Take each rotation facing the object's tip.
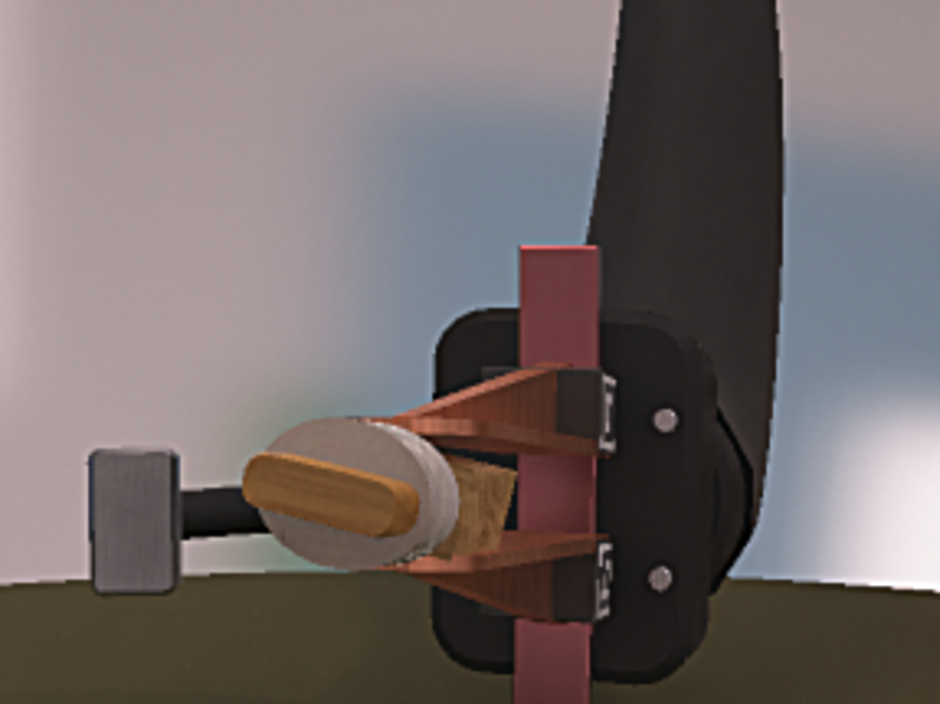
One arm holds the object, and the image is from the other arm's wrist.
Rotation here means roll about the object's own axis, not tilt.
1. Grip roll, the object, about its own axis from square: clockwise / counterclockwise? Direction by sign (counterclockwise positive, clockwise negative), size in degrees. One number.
-13

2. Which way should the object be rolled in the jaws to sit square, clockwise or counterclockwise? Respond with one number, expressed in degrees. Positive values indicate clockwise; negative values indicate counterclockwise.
-13
